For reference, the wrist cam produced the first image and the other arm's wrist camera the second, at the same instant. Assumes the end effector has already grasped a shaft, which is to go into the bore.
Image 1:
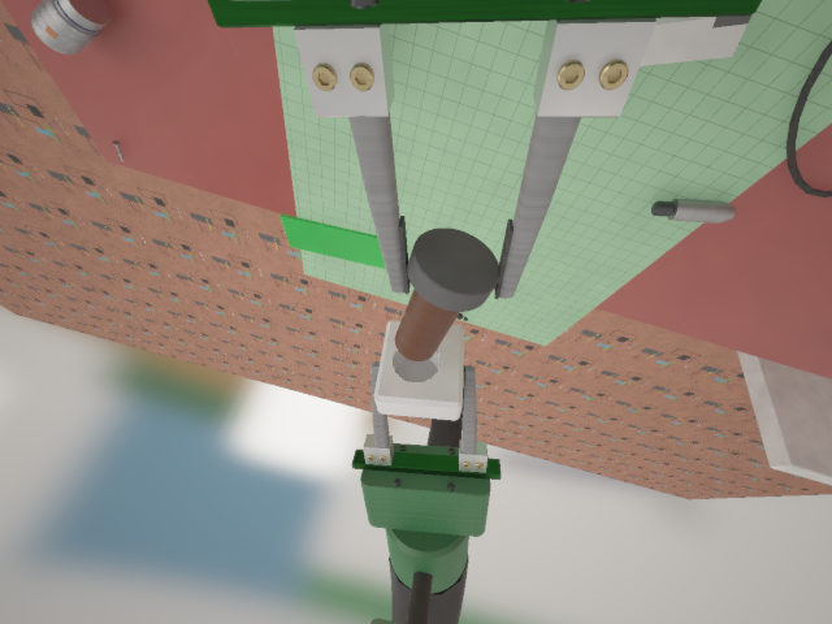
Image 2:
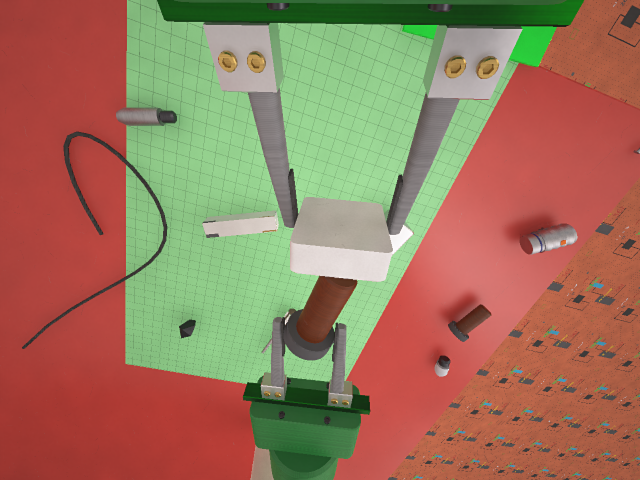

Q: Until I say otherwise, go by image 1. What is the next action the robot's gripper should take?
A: Tilt the shaft's tail end 16 degrees to the left, pivoting on its tip. Then slide it straight in.
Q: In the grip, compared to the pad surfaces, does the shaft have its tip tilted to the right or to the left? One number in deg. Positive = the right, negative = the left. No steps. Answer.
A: -17
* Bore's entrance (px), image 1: (416, 360)
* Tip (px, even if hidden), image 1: (415, 343)
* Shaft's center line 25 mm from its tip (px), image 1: (430, 313)
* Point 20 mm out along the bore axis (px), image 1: (415, 338)
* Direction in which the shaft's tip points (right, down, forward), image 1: [-0.26, 0.57, 0.78]
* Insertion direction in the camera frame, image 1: [0.02, 0.61, 0.79]
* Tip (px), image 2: (340, 274)
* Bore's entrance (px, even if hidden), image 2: (343, 252)
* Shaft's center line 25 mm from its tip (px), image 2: (324, 304)
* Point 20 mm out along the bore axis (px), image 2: (339, 282)
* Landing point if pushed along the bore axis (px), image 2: (344, 251)
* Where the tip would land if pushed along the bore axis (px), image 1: (416, 359)
